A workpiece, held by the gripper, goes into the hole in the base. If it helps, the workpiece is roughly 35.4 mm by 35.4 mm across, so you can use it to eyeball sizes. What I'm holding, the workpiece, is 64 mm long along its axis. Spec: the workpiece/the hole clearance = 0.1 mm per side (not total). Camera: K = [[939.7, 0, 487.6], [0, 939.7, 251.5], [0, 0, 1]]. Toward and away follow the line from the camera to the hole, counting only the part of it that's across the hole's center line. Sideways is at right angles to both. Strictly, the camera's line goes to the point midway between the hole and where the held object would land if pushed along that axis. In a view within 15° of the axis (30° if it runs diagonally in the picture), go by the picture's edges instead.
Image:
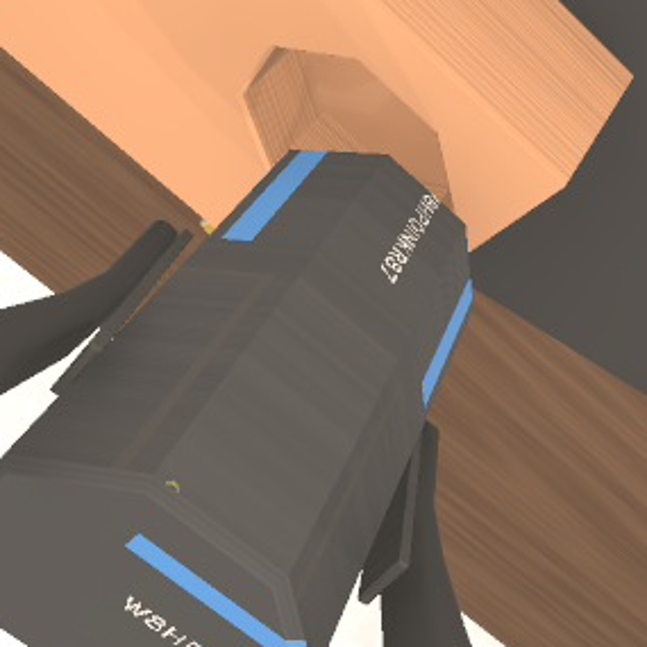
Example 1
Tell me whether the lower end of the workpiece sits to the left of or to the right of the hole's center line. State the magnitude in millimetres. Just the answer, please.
11.4 mm right
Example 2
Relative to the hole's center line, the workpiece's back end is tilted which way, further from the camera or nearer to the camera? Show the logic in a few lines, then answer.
If it were straight, the workpiece would be seen about 58° from end-on
It's seen about 39° from end-on
Its back end leans 58 - 39 = 19° nearer to the camera, so its tip points further from the camera
Final answer: Nearer
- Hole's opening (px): [344, 153]
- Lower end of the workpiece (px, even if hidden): [357, 254]
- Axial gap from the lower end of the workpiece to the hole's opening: 12.3 mm
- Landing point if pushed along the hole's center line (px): [398, 202]
